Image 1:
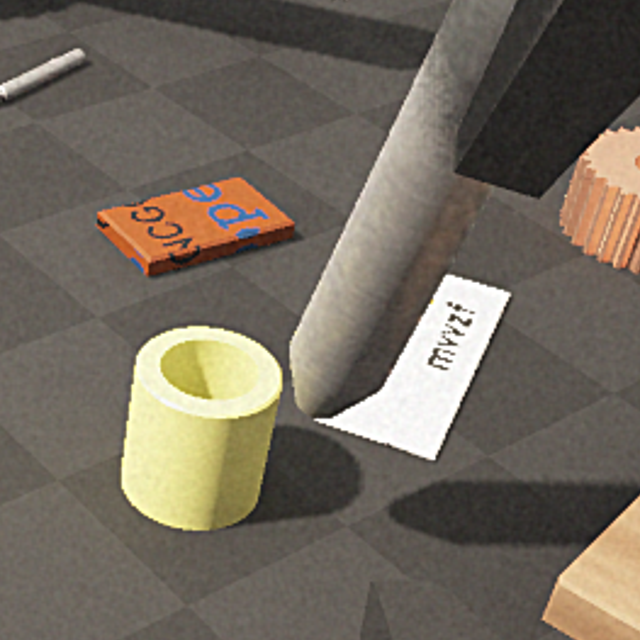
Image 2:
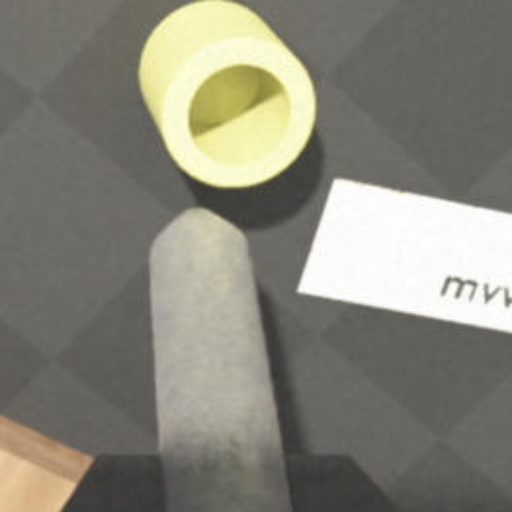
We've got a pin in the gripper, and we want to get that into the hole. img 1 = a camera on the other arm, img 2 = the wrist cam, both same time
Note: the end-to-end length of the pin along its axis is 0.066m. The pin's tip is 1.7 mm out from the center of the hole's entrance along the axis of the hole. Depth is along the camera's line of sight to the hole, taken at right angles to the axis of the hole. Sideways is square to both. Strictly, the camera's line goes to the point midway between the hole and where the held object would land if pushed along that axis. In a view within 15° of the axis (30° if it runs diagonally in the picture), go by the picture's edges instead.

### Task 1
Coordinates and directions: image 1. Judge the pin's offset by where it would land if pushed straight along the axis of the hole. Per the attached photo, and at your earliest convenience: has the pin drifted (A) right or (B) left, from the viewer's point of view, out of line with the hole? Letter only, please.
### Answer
A

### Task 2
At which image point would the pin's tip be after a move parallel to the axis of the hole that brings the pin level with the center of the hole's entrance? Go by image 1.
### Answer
(315, 412)

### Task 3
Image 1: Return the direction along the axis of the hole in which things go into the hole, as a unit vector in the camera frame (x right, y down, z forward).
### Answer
[-0.05, 0.75, 0.66]

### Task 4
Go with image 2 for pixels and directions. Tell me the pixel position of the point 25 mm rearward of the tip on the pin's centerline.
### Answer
(208, 339)

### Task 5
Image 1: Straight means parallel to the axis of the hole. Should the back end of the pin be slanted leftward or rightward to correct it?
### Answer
It should be slanted leftward.

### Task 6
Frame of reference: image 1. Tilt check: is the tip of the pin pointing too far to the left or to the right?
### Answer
left

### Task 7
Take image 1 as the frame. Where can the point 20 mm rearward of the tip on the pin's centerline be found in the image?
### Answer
(374, 291)

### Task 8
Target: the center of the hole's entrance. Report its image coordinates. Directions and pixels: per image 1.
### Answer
(209, 369)

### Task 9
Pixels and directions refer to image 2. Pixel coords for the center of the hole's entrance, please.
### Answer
(239, 115)

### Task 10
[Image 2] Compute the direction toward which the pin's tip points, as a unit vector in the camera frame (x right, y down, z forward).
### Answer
[0.00, -0.59, 0.81]

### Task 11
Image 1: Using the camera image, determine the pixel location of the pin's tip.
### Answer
(317, 402)

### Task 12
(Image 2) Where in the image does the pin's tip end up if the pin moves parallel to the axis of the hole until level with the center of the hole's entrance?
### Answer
(194, 223)

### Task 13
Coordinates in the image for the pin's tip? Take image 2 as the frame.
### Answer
(196, 228)

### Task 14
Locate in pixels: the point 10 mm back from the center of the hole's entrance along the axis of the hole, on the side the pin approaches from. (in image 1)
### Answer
(220, 308)

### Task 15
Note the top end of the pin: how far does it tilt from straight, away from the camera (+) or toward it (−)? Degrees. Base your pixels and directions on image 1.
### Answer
-6°

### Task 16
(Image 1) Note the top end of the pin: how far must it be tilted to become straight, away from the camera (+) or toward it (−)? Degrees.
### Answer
6°

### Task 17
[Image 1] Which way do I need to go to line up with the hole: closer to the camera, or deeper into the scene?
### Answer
Deeper into the scene.

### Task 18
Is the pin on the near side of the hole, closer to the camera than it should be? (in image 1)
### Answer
Yes

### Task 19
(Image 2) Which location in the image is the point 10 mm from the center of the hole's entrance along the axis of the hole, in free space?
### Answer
(255, 139)

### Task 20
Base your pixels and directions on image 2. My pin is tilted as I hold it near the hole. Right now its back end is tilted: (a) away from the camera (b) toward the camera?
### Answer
a
